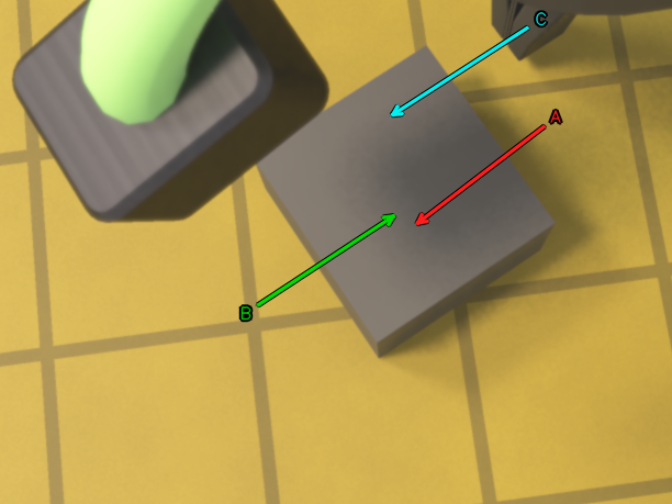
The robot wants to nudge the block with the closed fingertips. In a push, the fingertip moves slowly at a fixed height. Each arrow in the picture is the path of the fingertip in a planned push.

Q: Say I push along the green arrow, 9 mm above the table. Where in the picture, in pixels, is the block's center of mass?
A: (402, 205)

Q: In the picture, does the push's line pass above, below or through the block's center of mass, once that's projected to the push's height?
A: Through it

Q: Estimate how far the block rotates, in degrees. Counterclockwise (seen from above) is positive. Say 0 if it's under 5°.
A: 0
